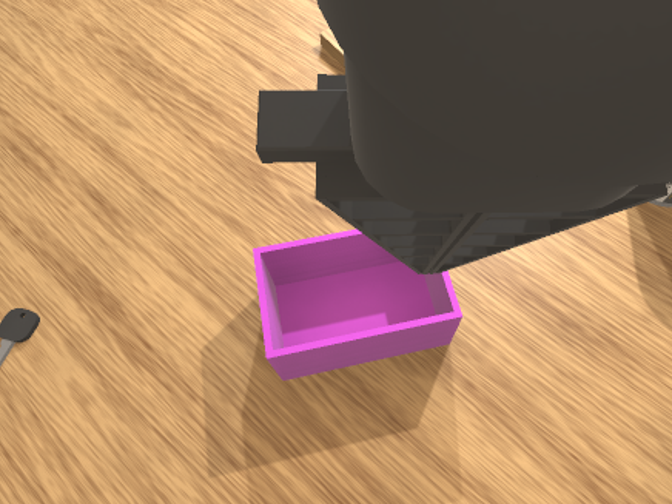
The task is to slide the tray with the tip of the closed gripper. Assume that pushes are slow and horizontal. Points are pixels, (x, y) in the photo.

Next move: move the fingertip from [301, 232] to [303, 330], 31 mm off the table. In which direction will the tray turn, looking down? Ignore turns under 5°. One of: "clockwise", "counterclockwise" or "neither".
counterclockwise
